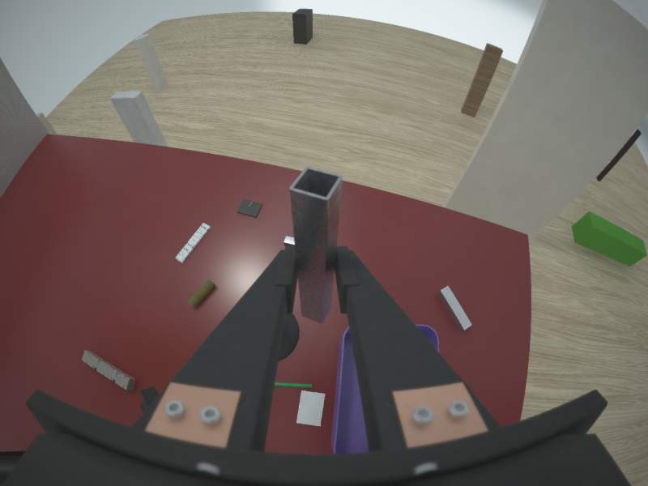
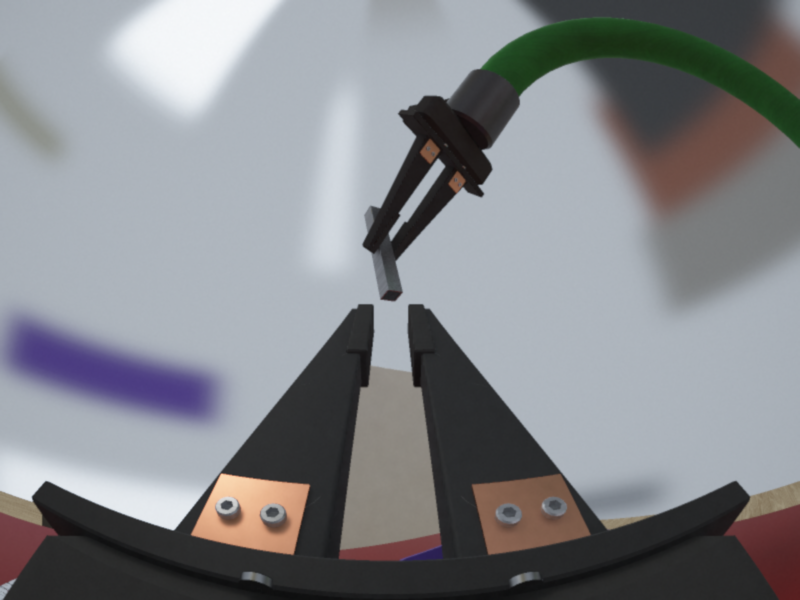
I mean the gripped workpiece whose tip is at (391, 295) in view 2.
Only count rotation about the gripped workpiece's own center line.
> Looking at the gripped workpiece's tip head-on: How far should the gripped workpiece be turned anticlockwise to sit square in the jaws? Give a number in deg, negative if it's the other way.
-24
